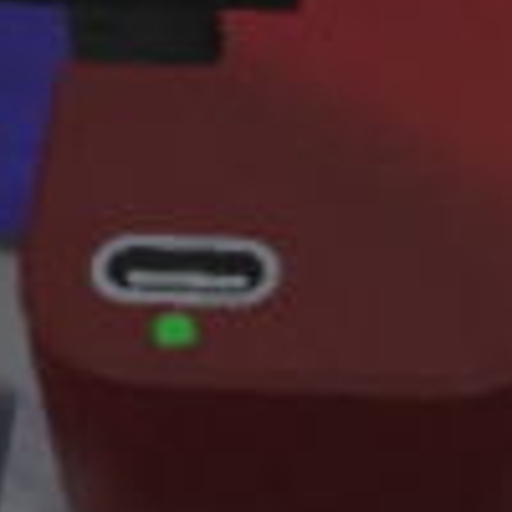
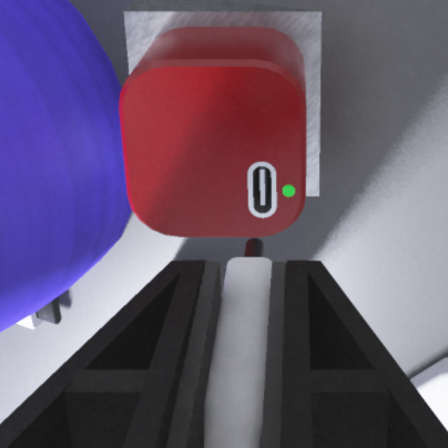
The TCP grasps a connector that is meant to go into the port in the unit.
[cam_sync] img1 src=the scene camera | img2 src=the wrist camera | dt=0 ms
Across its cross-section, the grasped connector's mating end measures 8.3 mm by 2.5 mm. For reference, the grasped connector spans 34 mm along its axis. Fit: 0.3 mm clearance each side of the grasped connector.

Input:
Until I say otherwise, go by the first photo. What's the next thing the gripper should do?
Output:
It's lined up and straight, so guide it straight in.
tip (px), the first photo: (147, 49)
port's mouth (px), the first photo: (185, 270)
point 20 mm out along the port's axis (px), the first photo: (144, 31)
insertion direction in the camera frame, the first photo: [0.13, 0.68, 0.73]
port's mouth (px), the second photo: (262, 190)
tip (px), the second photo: (255, 262)
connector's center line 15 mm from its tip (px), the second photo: (246, 347)
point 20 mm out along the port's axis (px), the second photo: (254, 269)
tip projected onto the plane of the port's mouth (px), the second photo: (262, 189)
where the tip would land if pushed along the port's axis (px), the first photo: (185, 271)
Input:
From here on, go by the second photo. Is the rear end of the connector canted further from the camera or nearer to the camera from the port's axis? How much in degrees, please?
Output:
0°
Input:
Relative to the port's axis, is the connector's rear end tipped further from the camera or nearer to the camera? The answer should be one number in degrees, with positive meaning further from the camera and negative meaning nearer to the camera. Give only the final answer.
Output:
0
